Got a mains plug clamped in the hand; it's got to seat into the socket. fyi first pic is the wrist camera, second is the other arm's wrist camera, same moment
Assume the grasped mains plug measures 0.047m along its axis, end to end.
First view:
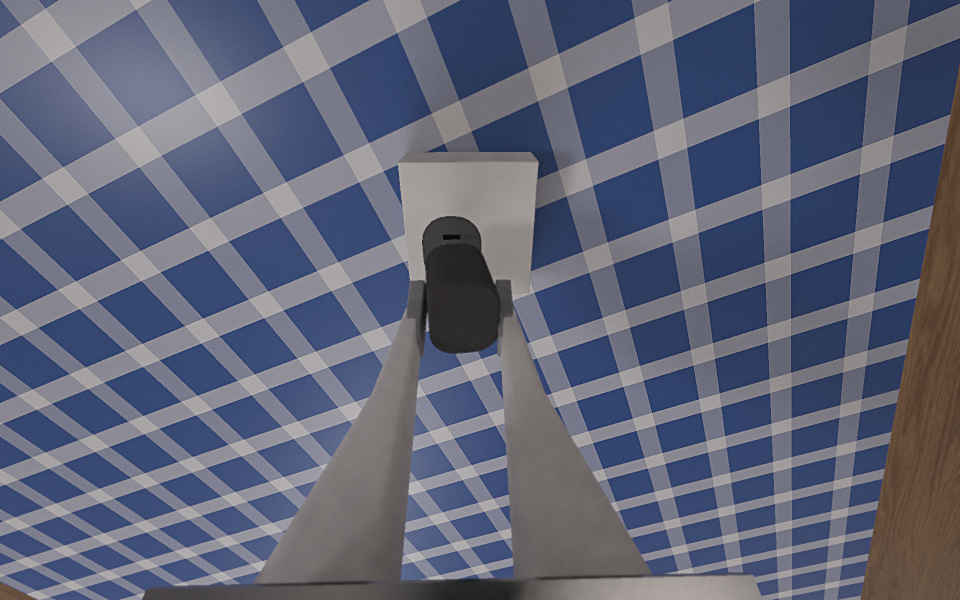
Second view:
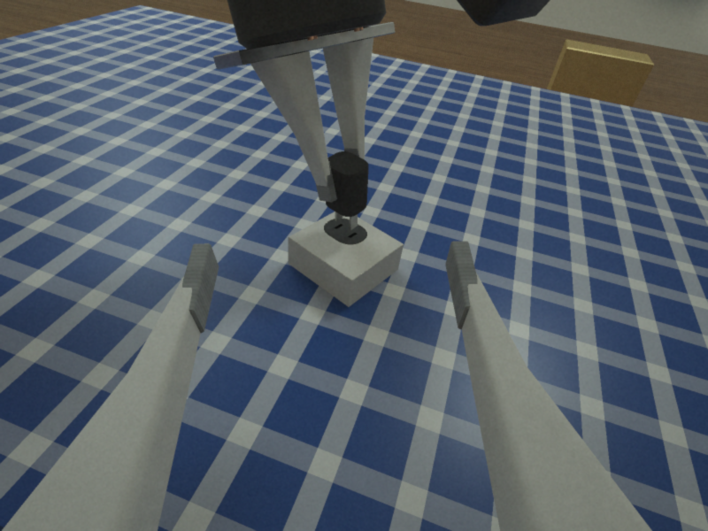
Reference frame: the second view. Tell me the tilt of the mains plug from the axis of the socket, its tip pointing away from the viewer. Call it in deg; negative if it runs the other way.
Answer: 6
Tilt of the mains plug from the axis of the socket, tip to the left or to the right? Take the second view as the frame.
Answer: right
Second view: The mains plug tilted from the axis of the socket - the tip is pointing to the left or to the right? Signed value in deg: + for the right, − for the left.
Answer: 4
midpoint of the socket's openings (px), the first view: (452, 251)
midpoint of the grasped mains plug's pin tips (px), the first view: (451, 257)
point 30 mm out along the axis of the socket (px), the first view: (448, 285)
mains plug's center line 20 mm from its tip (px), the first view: (456, 279)
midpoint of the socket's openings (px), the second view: (345, 230)
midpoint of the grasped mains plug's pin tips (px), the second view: (346, 223)
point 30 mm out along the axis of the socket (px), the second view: (349, 192)
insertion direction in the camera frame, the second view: [-0.10, 0.75, 0.66]
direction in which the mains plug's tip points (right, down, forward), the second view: [-0.02, 0.68, 0.73]
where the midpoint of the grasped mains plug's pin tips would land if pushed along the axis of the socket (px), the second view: (345, 230)
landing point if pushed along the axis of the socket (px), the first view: (452, 251)
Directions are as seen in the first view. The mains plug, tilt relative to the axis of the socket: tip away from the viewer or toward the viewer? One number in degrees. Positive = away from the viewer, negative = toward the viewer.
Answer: 1
